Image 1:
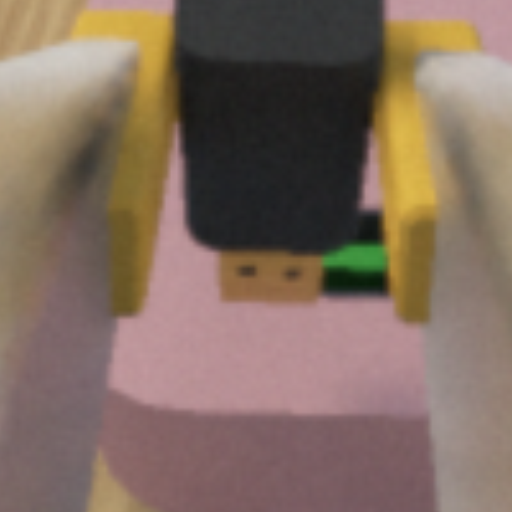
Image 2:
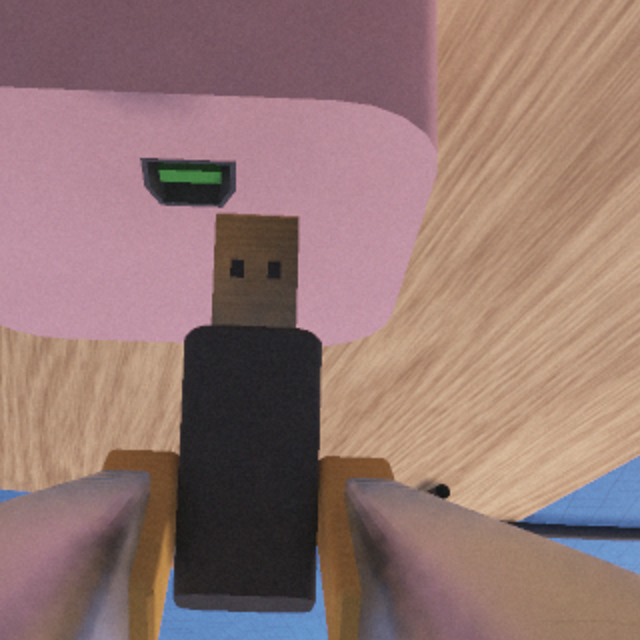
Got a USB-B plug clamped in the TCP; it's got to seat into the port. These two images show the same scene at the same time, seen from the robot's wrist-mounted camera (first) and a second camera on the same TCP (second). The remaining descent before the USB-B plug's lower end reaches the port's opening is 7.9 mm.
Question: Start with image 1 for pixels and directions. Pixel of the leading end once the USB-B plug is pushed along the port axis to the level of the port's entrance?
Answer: (268, 303)
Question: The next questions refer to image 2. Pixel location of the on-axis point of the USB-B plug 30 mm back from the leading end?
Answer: (246, 528)
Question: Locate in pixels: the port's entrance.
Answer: (190, 183)
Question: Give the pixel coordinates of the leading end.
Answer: (257, 230)
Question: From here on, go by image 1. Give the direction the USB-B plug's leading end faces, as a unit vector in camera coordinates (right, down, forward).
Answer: [-0.04, 0.51, 0.86]
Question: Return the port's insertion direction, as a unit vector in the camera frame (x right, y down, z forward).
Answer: [-0.04, 0.47, 0.88]
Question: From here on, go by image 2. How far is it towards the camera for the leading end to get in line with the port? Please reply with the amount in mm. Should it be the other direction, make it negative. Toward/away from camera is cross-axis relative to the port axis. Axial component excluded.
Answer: -5.4
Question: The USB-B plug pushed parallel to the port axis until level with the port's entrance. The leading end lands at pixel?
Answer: (259, 158)
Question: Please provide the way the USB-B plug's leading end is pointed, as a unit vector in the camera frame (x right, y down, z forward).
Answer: [0.03, -0.99, 0.16]
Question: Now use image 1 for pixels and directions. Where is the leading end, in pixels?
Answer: (269, 264)
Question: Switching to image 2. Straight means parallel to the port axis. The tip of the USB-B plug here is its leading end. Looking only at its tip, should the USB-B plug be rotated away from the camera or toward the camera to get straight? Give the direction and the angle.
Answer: Away from the camera, 2°
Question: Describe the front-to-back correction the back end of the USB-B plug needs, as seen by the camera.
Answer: Leaning toward the camera
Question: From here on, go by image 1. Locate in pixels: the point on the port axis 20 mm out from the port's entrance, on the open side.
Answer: (366, 139)
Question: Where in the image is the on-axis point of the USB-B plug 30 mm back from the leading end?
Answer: (278, 54)
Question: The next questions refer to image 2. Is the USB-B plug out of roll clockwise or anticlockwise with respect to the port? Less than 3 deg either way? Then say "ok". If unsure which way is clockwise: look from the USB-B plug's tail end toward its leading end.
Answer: ok
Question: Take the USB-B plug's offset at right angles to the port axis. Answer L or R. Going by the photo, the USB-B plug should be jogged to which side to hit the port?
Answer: L
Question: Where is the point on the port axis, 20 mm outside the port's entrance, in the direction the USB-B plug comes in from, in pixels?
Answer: (182, 363)
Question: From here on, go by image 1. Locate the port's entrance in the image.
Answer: (351, 252)
